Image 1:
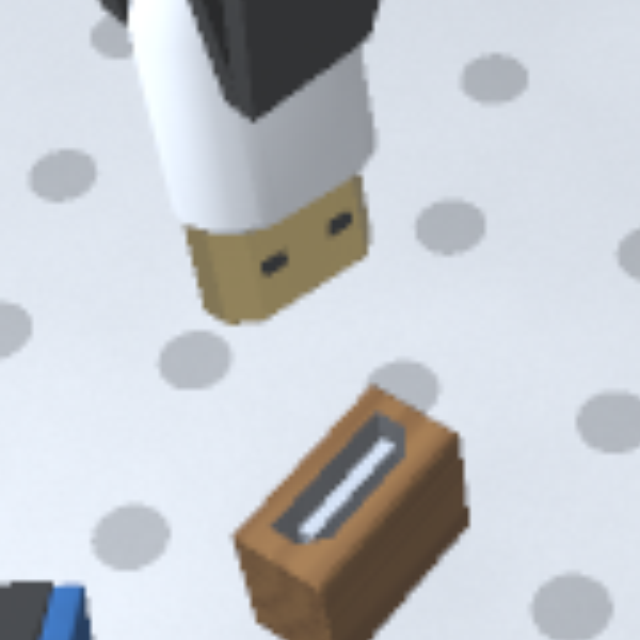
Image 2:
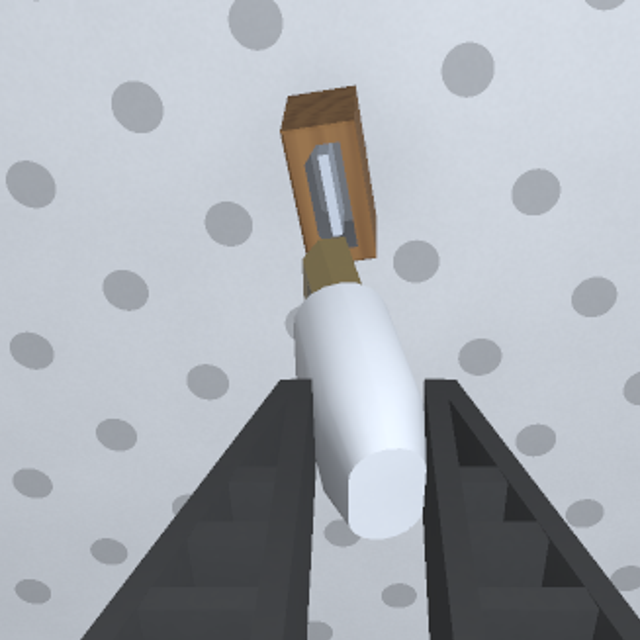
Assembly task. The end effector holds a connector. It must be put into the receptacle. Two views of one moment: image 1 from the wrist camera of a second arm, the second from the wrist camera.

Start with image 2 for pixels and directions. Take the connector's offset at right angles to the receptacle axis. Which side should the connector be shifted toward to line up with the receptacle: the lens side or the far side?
the far side

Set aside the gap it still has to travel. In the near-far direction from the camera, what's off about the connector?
It's too near the camera.

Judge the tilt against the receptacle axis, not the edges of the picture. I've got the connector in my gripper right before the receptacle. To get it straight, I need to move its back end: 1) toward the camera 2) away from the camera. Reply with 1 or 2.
1

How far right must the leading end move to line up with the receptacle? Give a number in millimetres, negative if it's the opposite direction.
-0.2

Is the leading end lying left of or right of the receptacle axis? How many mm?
0.2 mm right

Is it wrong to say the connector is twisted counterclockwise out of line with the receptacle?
Yes

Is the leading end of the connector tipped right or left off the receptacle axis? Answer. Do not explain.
left
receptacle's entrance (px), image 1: (346, 481)
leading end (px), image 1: (297, 279)
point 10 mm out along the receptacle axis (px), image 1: (333, 412)
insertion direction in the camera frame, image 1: [0.06, 0.56, 0.83]
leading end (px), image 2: (324, 293)
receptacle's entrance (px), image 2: (330, 198)
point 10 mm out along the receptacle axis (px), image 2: (327, 231)
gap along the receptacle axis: 27.3 mm
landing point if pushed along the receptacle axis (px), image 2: (332, 193)
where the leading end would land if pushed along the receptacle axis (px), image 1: (338, 485)

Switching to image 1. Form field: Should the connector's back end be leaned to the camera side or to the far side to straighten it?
The back end should be leaned 15° to the camera side.
